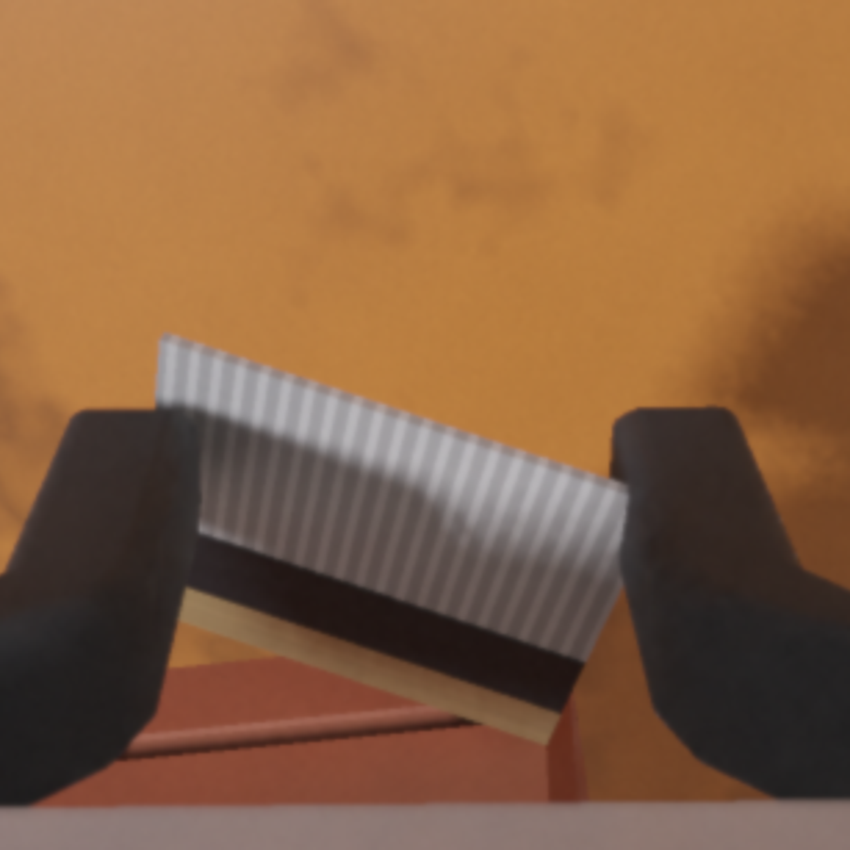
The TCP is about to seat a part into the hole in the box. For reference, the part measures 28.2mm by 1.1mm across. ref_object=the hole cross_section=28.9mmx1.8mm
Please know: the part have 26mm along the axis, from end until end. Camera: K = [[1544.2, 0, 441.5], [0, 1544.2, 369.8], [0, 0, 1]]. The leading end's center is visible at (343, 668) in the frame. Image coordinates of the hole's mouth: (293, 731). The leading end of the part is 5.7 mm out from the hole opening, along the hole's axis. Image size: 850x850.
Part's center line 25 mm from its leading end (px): (408, 427)
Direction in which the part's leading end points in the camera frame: [-0.19, 0.66, 0.73]
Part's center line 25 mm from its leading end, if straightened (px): (263, 339)
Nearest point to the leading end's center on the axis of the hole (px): (276, 668)

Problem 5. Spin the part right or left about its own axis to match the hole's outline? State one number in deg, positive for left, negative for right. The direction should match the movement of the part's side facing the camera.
-14

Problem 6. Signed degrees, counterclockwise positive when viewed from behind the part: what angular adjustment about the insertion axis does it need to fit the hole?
+14

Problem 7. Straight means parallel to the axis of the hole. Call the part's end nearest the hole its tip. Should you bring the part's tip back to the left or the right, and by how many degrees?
The right, 14°

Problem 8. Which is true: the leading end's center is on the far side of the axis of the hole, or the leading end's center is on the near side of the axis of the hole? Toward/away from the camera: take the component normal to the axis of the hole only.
Near side

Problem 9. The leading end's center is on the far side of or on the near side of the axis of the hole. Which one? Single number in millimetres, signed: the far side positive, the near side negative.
-2

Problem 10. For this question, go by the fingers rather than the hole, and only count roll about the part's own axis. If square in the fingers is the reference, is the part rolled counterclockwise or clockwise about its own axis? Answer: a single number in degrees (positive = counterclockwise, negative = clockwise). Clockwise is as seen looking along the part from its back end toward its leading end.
-16

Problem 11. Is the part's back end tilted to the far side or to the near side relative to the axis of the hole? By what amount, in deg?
Near side, 22°
